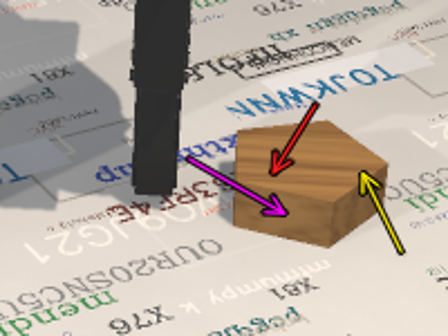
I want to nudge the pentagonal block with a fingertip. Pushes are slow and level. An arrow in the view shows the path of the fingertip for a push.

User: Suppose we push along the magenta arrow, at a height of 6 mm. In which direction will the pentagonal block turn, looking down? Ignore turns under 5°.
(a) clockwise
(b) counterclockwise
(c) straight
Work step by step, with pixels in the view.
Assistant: The push goes from [188, 158] to [284, 213].
In the view, it goes mostly right.
The center of mass is at [302, 181]. Projected to the push's height, it's at [301, 191].
The push's line passes below the center of mass.
Pushing right, below the center of mass, turns it counterclockwise.
Answer: b
